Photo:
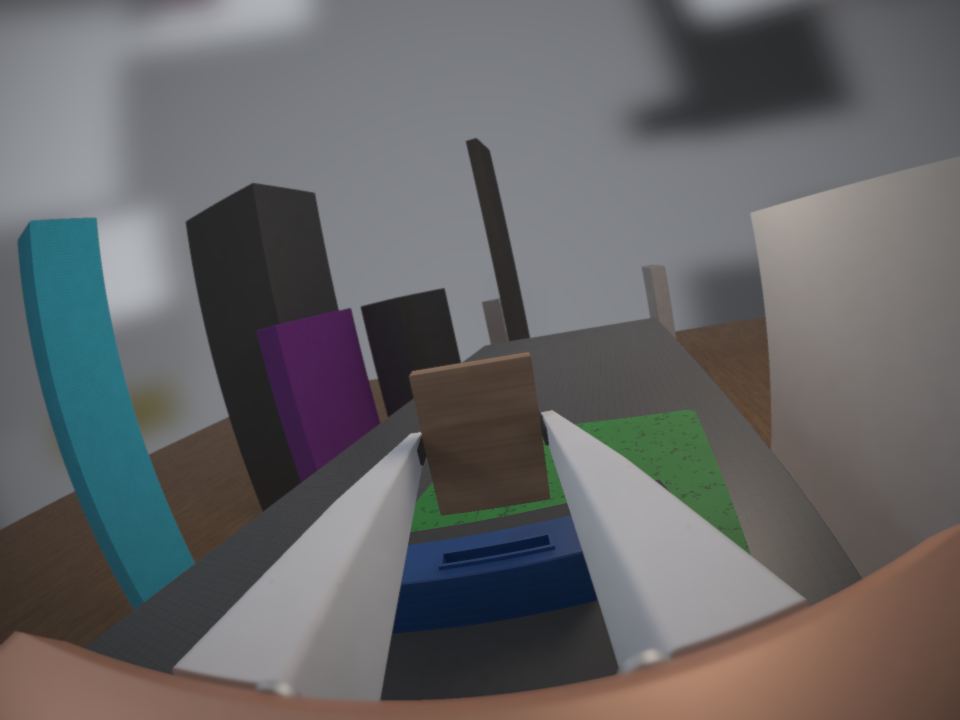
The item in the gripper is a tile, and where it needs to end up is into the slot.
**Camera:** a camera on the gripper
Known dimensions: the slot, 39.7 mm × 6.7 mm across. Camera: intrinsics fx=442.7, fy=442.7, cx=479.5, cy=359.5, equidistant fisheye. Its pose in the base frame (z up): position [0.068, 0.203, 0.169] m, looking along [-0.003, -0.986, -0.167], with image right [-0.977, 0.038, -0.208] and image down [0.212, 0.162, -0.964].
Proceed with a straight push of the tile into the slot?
Not yet. Tilt the tile's upper end 2.2° left and 2.2° away from the camera, pivoting on its leading end. Shift the tile 3.7 mm left and 4.9 mm towards the camera. Then guide it straight in.
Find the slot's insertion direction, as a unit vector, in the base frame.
[0.00, 0.00, -1.00]
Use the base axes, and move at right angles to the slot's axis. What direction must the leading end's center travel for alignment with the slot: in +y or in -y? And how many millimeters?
+y, 5.1 mm
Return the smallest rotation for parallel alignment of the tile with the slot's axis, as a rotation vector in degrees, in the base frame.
[2, 2, 0]
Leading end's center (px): [495, 504]
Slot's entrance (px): [495, 550]
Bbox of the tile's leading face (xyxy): [440, 491, 550, 516]
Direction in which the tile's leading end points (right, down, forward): [0.17, 0.97, 0.20]
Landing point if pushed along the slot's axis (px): [503, 540]
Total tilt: 3.1°
